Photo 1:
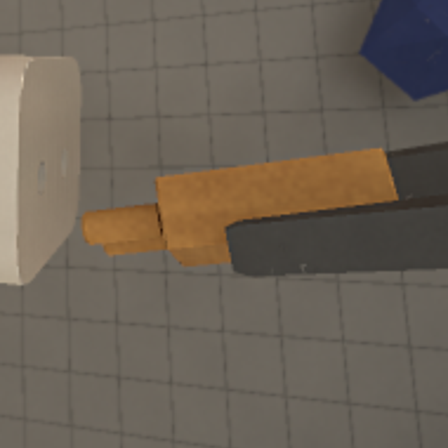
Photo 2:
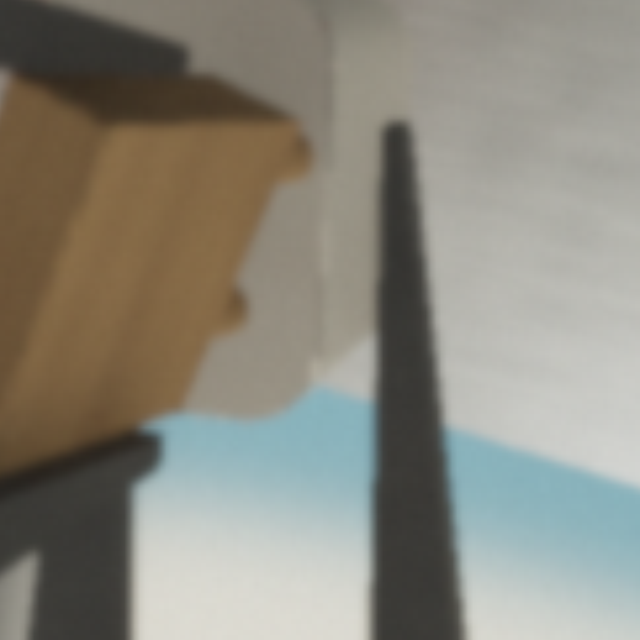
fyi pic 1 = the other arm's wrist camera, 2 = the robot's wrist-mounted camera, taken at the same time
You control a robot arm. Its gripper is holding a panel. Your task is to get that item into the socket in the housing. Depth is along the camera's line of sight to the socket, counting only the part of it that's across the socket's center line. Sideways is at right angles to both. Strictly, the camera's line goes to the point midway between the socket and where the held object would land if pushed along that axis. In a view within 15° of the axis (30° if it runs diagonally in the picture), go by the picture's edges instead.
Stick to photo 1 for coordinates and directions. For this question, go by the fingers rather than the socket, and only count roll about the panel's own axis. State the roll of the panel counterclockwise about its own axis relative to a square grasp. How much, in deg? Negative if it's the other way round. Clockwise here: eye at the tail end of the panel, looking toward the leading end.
-21
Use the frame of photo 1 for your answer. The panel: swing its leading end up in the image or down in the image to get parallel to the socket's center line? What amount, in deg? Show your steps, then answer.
Leading end at (94, 235)
30 mm back along its center line: (294, 212)
If it were straight, that would be at (299, 255)
The difference has a component of 42.6 px up in the image
At about 7.04 px/mm, that's 42.6 / 7.04 = 6.1 mm
Its tail end leans asin(6.1 / 30) = 12° that way, so its leading end points down in the image
=> 12 deg up
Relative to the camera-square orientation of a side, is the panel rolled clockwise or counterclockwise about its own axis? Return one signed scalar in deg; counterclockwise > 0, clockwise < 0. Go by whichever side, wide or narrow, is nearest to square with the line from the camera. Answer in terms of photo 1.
-8
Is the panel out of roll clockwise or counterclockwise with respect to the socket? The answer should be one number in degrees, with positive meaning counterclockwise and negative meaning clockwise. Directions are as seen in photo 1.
-21
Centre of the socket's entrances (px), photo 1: (53, 170)
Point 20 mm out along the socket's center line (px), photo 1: (180, 179)
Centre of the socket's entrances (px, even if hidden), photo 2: (190, 204)
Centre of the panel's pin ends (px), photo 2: (262, 232)
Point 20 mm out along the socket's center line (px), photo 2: (114, 230)
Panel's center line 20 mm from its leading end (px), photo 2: (148, 251)
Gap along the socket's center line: 7.1 mm
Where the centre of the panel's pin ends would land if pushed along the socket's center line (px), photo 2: (282, 223)
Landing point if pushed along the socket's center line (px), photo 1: (51, 231)
